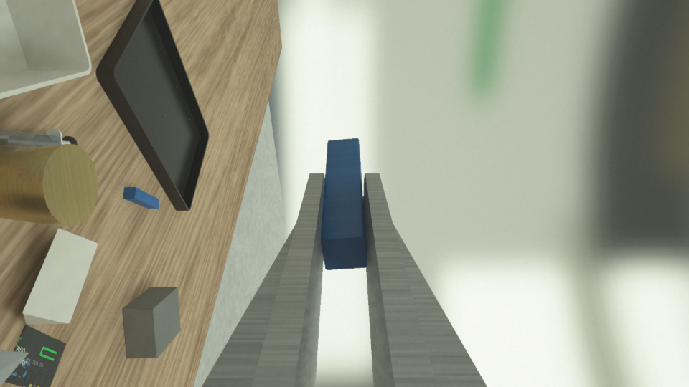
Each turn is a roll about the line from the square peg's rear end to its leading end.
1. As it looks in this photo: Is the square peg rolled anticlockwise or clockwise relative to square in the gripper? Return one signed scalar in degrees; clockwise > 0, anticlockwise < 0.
-5
